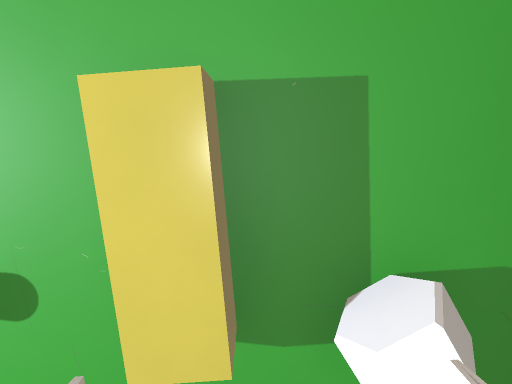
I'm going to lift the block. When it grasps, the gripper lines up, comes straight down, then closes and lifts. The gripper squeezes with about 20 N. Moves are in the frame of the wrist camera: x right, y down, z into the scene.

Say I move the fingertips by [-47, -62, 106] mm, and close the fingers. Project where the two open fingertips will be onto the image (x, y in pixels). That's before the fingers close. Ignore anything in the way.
[96, 180] and [270, 172]

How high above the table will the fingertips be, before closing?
17 mm

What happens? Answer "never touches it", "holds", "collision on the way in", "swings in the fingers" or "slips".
holds
